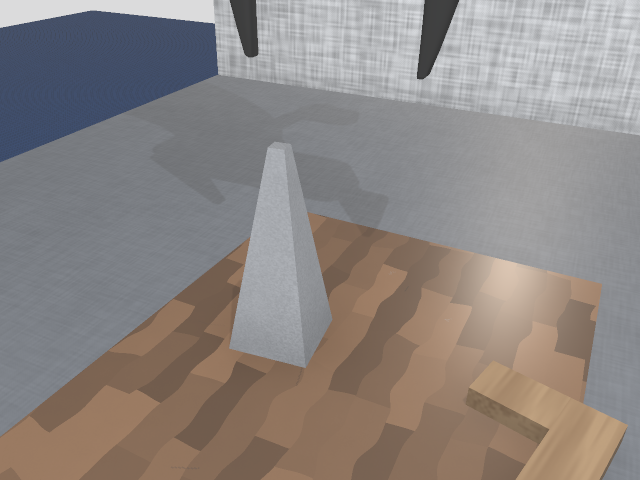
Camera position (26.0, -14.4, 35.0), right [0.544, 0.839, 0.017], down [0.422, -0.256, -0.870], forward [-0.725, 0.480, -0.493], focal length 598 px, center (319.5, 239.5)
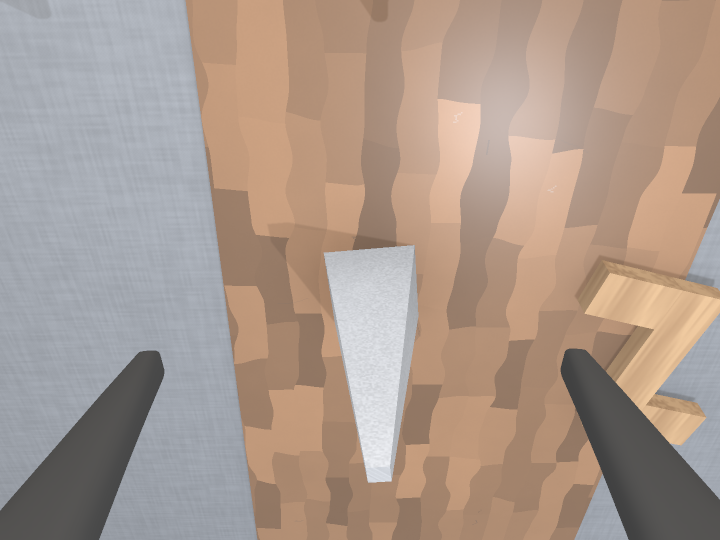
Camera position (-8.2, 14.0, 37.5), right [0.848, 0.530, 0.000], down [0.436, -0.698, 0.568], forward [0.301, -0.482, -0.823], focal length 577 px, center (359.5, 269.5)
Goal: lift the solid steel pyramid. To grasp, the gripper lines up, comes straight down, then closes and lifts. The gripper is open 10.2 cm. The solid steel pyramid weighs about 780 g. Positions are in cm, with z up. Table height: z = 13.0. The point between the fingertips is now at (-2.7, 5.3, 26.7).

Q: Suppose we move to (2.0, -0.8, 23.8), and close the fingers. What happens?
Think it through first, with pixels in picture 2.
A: Open fingertips: (245, 459) and (520, 458)
Their height above the table: 10.8 cm
Way in: clear.
The fingers overlap it by 0.7 cm from their tips.
Width at the pads: 1.1 cm
Once gripped, the pads press on it about 10° from head-on.
Weight: about 780 g
Center of mass: (374, 329), 0.1 cm horizontally from the middle of where it's gripped
The pads can hold that.
Answer: It's held firmly, and lifts cleanly.

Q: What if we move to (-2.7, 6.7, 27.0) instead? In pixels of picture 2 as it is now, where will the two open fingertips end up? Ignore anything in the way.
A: (180, 334) and (605, 332)

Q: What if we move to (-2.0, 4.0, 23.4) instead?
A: (198, 321) and (520, 319)

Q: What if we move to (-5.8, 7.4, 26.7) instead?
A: (63, 250) and (523, 248)

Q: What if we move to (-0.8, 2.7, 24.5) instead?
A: (211, 388) and (530, 386)
